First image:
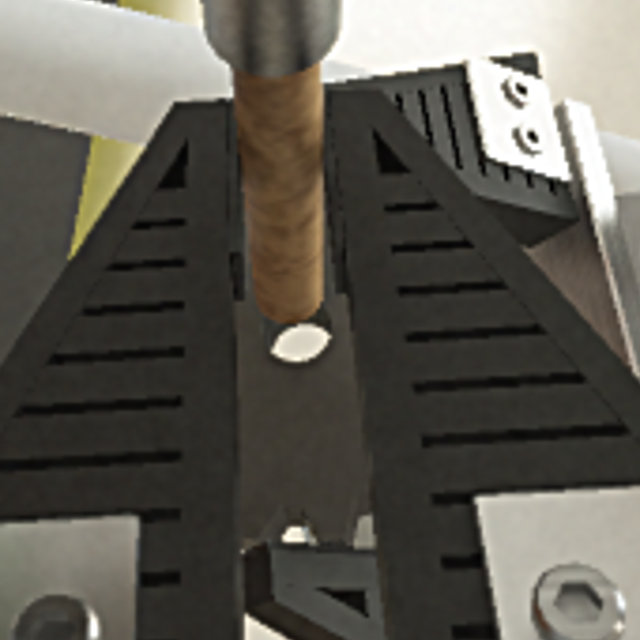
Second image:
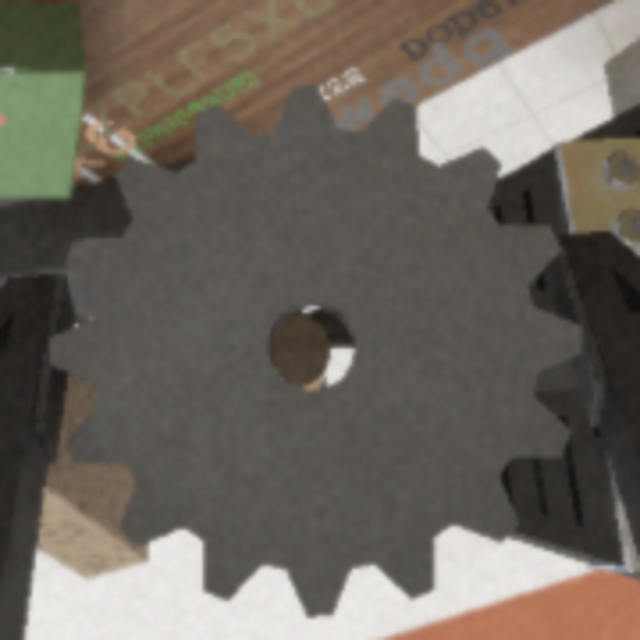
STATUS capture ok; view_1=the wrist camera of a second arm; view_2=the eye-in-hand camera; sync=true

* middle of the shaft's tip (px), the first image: (288, 292)
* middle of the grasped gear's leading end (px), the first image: (296, 327)
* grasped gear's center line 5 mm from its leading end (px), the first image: (300, 343)
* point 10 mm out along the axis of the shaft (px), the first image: (290, 329)
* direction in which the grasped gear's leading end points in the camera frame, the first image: [-0.15, -0.53, -0.83]
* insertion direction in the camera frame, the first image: [-0.06, -0.57, -0.82]
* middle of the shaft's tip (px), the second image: (294, 350)
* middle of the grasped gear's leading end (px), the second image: (312, 348)
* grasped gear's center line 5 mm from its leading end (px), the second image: (312, 346)
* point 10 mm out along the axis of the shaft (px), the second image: (295, 338)
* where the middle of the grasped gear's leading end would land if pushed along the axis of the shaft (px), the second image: (310, 355)
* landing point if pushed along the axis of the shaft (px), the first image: (295, 305)

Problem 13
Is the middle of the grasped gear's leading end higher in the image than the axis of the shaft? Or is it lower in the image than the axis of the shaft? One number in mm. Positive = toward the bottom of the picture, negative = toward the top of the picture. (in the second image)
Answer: 0

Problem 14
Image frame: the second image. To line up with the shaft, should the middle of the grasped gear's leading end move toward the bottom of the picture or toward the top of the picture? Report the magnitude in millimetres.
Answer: 0 mm

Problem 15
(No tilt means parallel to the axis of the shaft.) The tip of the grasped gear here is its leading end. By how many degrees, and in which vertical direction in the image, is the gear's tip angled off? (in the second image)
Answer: 5° up

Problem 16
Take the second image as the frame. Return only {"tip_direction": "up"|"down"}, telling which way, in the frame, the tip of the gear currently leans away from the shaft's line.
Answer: {"tip_direction": "up"}

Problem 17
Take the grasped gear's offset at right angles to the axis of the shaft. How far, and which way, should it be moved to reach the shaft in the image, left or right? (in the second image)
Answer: 2 mm left

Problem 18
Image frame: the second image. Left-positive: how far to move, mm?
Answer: 2 mm

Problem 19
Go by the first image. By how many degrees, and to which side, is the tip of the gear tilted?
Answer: 5° to the left

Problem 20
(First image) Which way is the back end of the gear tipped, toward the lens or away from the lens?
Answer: Away from the lens

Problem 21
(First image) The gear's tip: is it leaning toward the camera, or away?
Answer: toward
